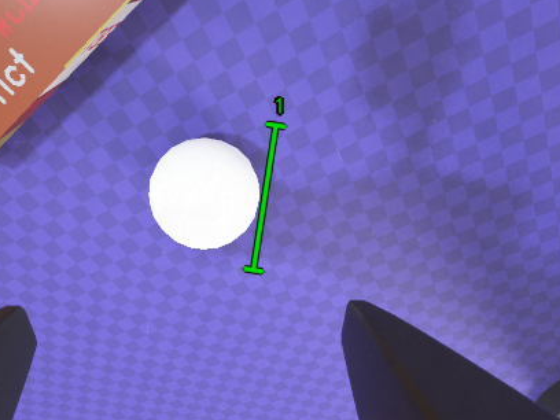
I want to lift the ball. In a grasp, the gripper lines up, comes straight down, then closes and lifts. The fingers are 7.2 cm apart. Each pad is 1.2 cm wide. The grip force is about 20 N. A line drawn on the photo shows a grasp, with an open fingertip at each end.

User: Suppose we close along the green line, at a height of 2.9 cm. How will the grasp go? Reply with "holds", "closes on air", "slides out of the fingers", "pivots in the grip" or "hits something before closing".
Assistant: slides out of the fingers
